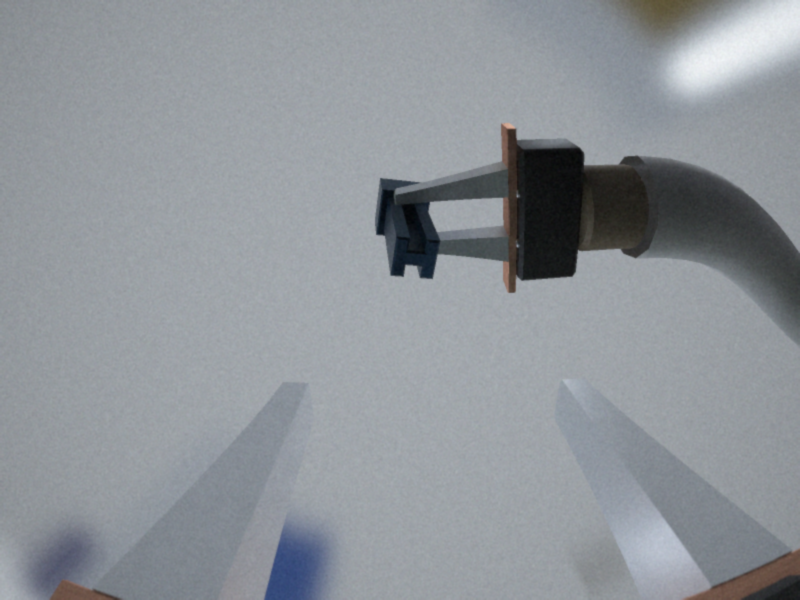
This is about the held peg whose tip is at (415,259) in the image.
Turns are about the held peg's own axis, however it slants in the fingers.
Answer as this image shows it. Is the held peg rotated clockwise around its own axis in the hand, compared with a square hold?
Yes

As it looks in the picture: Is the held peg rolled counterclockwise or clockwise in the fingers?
Clockwise
